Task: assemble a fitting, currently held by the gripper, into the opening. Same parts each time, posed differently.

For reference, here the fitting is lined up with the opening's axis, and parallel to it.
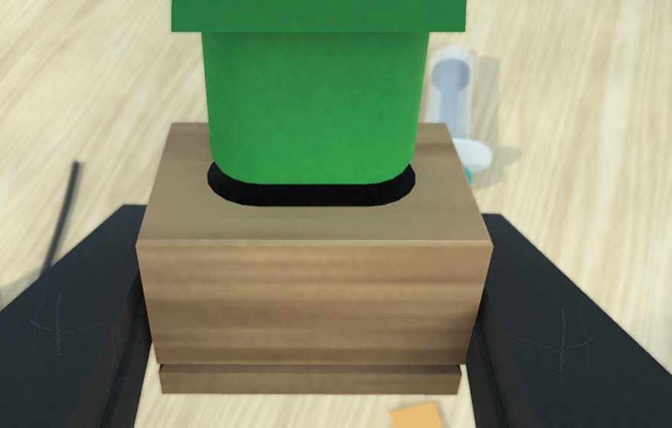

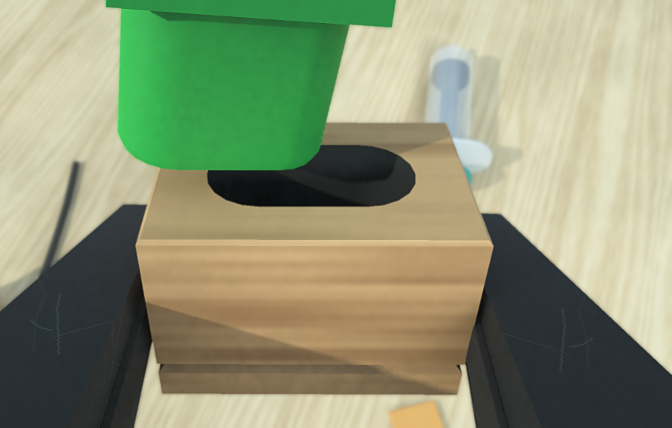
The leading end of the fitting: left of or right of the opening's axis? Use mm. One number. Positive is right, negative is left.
-9
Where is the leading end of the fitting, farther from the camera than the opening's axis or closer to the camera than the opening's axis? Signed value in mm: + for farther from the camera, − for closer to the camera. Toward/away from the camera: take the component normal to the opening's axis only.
1
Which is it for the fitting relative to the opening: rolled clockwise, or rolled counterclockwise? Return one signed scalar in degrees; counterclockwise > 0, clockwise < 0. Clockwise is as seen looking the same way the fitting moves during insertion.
15
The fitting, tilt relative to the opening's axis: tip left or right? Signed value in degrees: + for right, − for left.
-10
